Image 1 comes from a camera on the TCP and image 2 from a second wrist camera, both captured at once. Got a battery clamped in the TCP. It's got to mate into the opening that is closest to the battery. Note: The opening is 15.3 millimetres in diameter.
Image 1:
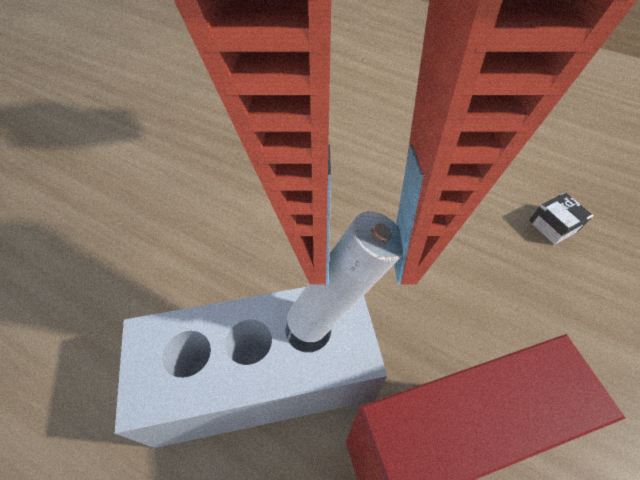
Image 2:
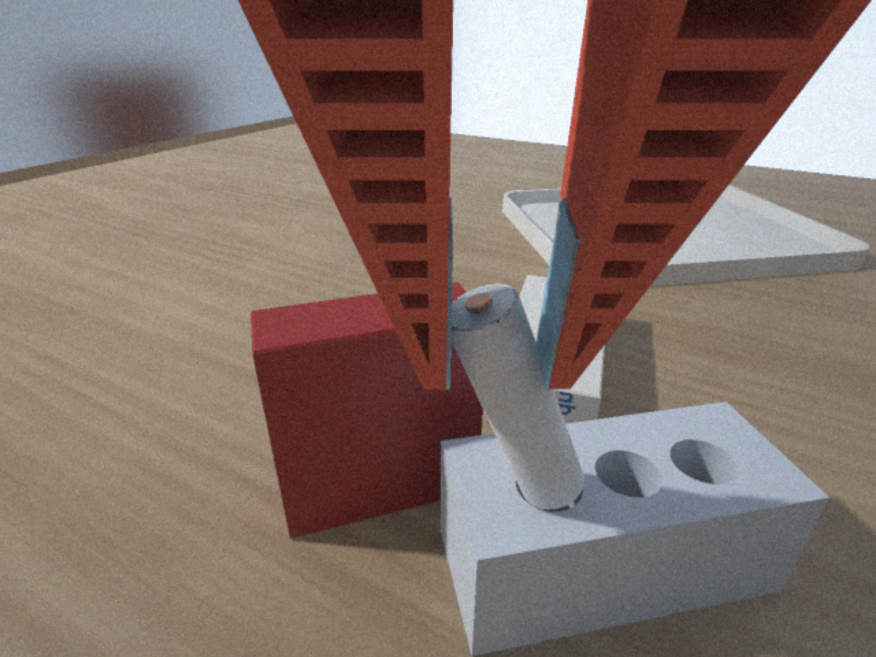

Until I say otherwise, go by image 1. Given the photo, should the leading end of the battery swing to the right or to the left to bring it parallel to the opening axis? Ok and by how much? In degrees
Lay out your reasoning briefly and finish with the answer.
Leading end at [307, 321]
50 mm back along its center line: [380, 234]
If it were straight, that would be at [301, 235]
The difference has a component of 80.4 px to the right
At about 4.33 px/mm, that's 80.4 / 4.33 = 18.6 mm
Its rear end leans asin(18.6 / 50) = 22° that way, so its leading end points to the left
So: right, 22°

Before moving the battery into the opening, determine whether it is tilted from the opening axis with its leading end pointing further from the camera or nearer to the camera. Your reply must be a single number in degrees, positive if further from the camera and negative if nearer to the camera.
-2

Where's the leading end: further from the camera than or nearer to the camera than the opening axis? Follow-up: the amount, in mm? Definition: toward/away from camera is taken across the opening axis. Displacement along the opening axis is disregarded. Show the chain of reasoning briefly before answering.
Image 1: leading end at [307, 321], opening at [308, 329]
Image 2: leading end at [552, 483], opening at [548, 485]
Let g be the gap along the axis, d the offset away from image 1's camera, and s the offset to the right in image 1
s ≈ -0.1 mm
In image 1 it looks 2.6 mm out along the axis: 0.36 g + 0.93 d = 2.6
In image 2 it looks 0.6 mm out along the axis: 0.71 g - 0.66 d - 0.25 s = 0.6
Solving: g = 2.5 mm, d = 1.8 mm
So: further, 1.8 mm

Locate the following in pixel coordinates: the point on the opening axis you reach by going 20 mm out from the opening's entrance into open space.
[306, 304]

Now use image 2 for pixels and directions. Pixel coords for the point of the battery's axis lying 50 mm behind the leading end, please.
[479, 305]

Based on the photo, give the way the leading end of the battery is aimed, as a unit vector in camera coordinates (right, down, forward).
[0.37, 0.78, 0.51]

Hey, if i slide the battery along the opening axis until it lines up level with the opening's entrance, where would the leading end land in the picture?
[551, 491]

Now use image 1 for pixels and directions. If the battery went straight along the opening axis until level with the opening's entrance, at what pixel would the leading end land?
[307, 324]
